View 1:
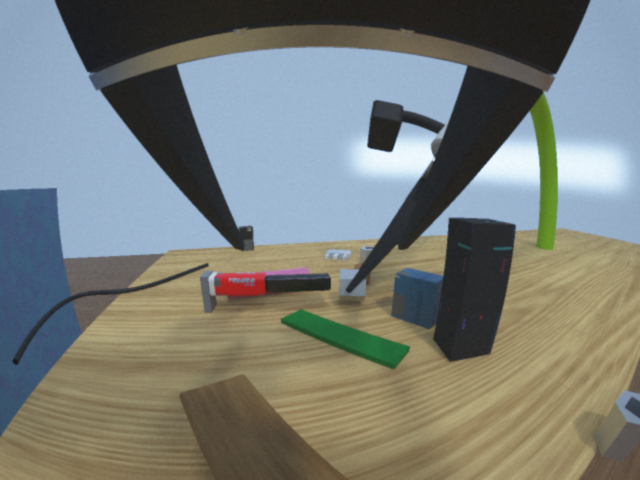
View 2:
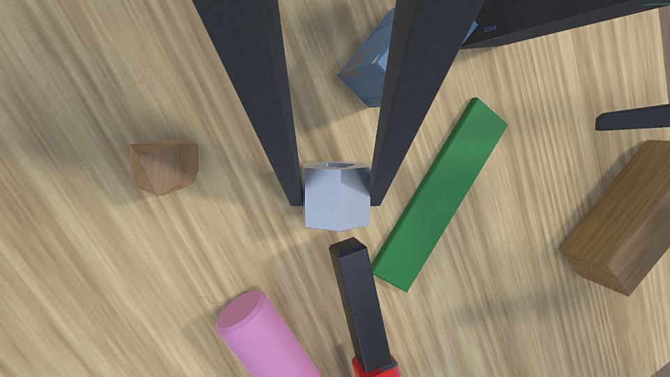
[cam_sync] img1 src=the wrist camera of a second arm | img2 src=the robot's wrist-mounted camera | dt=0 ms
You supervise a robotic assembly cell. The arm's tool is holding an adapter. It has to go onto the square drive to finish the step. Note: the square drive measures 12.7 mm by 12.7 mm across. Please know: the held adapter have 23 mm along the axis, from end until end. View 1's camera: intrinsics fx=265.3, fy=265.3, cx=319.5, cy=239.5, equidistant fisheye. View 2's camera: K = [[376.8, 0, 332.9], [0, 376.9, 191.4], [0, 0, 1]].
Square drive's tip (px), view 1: (329, 281)
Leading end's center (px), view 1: (339, 284)
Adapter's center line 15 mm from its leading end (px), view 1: (356, 285)
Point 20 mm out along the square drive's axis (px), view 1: (351, 280)
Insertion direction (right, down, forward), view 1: [-0.99, 0.02, -0.12]
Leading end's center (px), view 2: (335, 221)
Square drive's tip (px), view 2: (346, 244)
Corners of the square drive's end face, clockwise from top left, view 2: (330, 244), (353, 236), (363, 244), (338, 253)
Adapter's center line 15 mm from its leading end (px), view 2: (335, 185)
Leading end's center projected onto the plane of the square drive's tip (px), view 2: (340, 242)
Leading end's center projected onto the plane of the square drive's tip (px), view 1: (329, 285)
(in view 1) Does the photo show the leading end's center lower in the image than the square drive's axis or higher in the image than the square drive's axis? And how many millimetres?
3 mm lower
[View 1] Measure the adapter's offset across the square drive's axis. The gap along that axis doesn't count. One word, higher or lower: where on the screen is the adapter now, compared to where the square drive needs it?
lower
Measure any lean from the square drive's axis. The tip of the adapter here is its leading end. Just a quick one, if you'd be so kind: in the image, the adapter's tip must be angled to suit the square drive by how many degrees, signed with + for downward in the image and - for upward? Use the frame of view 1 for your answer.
+5°
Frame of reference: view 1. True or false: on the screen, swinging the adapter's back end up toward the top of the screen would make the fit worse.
False
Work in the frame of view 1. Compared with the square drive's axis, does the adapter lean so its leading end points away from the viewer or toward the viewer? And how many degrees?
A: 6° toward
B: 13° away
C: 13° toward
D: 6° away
B
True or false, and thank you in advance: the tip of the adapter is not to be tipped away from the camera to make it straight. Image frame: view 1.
True
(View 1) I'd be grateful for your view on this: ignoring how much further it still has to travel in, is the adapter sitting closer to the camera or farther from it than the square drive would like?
farther
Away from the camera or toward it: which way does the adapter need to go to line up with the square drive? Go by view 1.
toward
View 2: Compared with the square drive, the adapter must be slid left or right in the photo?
Right
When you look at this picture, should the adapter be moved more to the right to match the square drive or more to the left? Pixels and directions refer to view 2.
right
